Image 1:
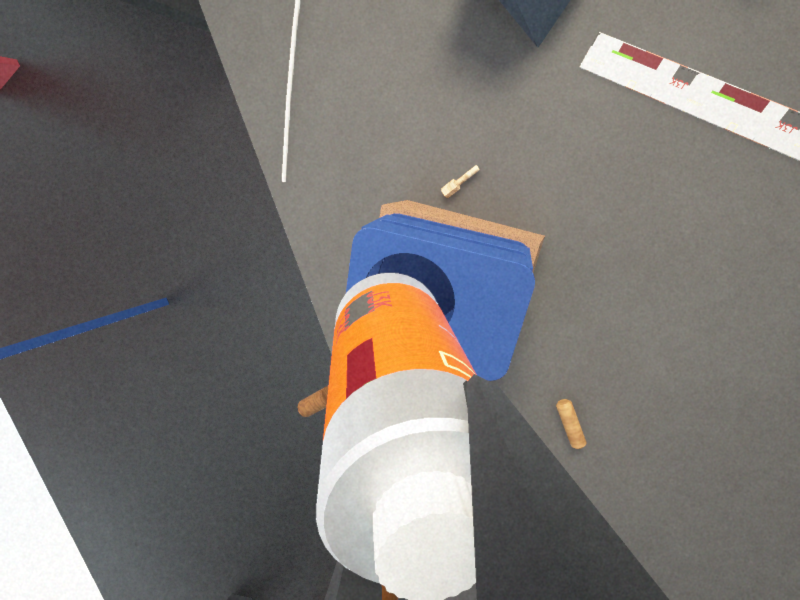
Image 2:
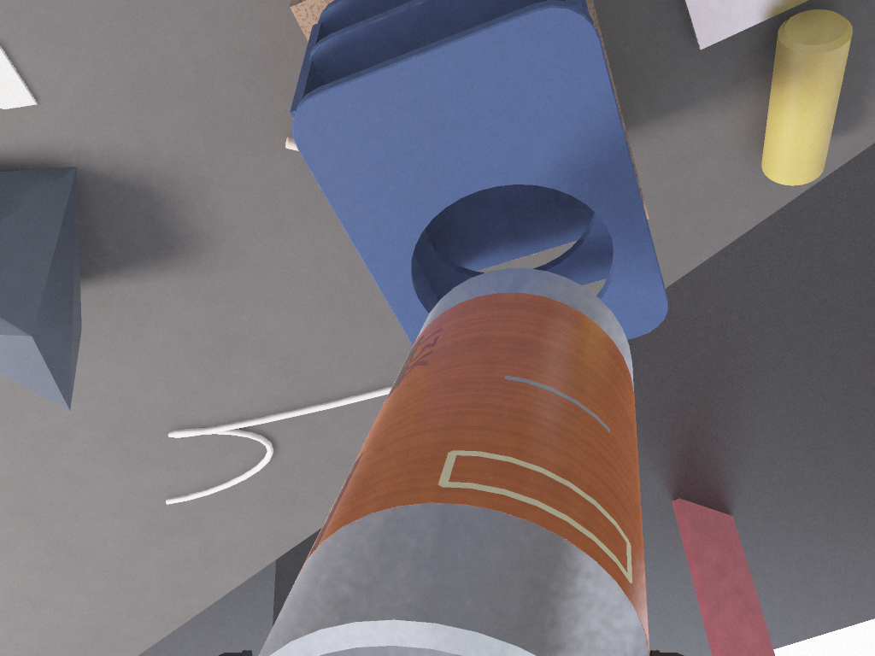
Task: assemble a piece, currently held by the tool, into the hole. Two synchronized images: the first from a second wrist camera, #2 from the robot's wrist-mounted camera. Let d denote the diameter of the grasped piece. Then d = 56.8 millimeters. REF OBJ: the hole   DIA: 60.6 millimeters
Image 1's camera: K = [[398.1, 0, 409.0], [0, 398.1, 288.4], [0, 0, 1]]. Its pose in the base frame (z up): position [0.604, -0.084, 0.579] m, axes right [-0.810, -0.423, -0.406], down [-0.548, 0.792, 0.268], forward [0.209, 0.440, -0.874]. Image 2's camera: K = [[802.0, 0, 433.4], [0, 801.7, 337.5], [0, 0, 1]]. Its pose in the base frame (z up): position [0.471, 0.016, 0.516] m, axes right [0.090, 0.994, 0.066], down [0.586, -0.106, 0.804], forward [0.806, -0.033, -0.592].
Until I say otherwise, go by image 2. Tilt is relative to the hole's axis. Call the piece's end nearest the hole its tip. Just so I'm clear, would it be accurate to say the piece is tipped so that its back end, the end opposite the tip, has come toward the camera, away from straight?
Yes

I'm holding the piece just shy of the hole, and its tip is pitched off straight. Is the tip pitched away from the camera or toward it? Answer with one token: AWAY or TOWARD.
AWAY

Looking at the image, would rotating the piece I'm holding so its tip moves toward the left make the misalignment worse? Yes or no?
No

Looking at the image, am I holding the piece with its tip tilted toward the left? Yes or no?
No

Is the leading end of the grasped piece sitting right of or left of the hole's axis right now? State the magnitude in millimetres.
0.2 mm left

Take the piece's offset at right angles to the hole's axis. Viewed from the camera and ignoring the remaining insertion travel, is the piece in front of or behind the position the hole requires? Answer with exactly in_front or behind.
behind

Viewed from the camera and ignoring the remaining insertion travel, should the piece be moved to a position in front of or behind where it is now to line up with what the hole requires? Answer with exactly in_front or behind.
in_front
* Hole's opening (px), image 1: (407, 299)
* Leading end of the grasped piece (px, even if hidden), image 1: (388, 321)
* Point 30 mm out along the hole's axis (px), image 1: (394, 317)
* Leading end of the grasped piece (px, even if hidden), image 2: (522, 365)
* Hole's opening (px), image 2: (512, 270)
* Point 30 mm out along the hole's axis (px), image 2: (520, 341)
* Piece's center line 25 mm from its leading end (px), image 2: (512, 413)
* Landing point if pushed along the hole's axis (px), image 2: (512, 275)
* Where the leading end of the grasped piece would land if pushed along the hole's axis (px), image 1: (405, 297)

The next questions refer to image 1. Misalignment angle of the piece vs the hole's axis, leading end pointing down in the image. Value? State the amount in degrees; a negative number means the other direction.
-0.3

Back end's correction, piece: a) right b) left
b

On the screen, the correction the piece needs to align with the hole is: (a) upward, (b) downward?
(b) downward
